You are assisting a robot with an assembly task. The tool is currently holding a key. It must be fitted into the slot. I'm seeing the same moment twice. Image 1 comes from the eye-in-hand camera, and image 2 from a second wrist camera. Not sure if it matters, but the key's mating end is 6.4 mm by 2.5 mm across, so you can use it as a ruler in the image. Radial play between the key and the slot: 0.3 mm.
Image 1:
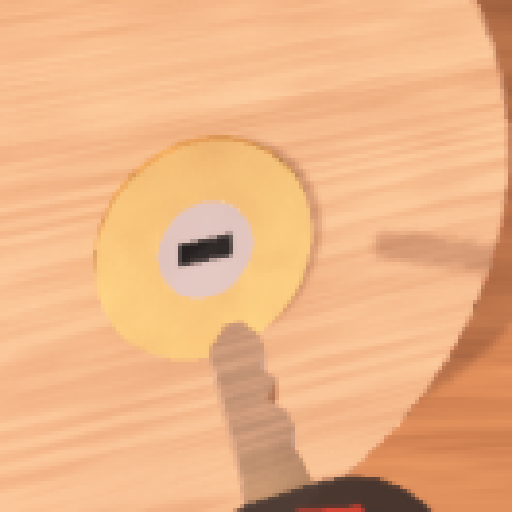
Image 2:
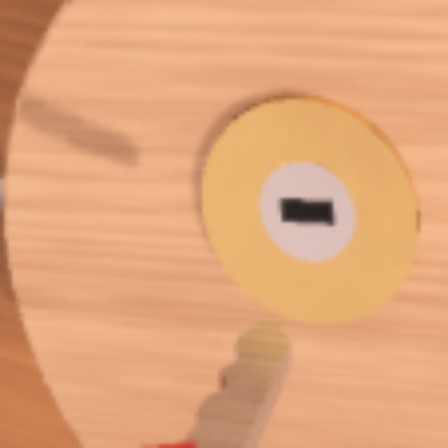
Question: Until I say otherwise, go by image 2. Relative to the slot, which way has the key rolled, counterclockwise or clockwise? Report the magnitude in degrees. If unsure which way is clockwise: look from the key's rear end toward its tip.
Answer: 0.0°

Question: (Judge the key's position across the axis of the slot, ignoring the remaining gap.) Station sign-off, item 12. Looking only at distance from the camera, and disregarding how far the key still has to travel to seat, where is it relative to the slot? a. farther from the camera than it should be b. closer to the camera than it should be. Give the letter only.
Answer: a

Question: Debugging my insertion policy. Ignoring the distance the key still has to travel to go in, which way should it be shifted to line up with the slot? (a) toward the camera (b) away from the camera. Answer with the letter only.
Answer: a

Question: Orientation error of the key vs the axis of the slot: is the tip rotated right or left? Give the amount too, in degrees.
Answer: right, 4.5°
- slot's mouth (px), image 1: x=206, y=249
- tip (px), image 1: x=233, y=332
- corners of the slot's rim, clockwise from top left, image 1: x=178, y=243, x=232, y=232, x=233, y=255, x=179, y=267
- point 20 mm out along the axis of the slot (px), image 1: x=229, y=345
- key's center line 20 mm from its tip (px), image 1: x=275, y=478
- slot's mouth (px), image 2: x=307, y=211
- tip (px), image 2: x=269, y=333
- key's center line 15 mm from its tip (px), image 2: x=229, y=420
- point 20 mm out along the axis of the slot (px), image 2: x=273, y=315
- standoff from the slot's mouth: 20.5 mm
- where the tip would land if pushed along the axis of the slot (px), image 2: x=305, y=224
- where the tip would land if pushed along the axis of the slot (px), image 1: x=208, y=236

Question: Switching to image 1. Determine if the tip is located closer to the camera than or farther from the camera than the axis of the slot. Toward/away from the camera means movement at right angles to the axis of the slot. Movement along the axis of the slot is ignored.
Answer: closer

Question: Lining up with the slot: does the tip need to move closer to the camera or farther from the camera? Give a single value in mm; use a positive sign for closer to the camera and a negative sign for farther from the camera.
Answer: -1.6

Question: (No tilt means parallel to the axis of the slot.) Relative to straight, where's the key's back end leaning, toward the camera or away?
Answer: It's leaning away from the camera.

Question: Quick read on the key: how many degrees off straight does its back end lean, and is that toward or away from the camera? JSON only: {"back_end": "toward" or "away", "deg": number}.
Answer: {"back_end": "away", "deg": 6.2}
